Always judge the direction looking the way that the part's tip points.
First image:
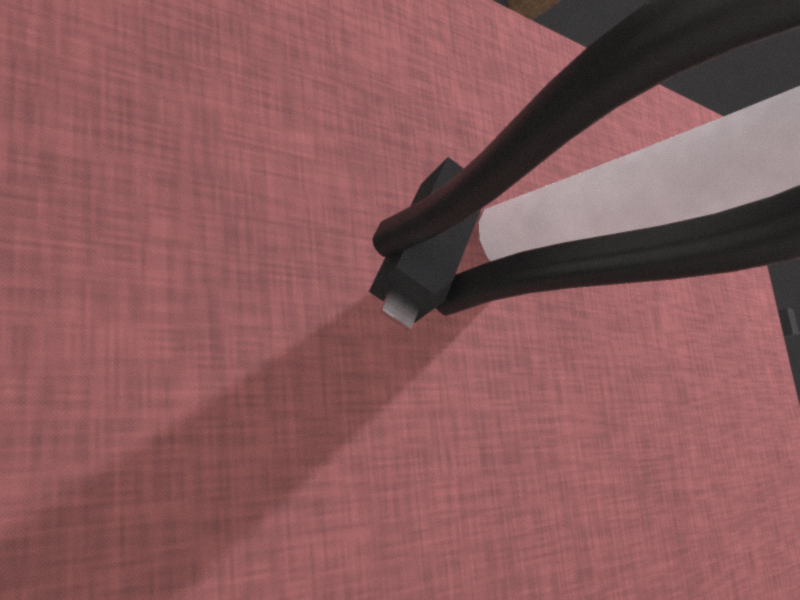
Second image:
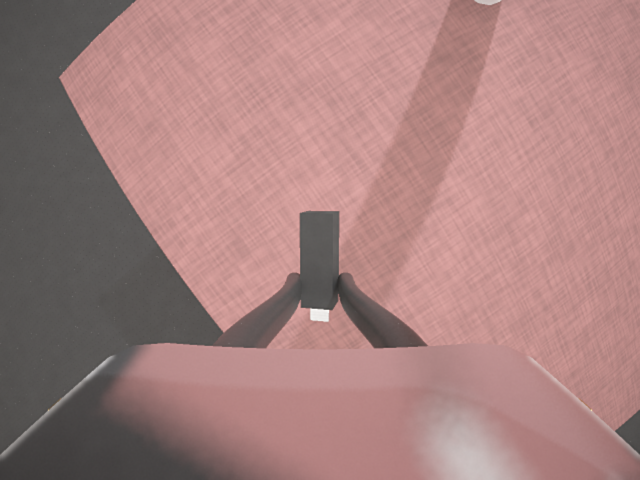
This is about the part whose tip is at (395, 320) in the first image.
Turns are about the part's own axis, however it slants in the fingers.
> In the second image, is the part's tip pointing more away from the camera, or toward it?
away
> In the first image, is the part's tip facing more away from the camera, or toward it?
toward
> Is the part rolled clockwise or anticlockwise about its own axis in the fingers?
clockwise
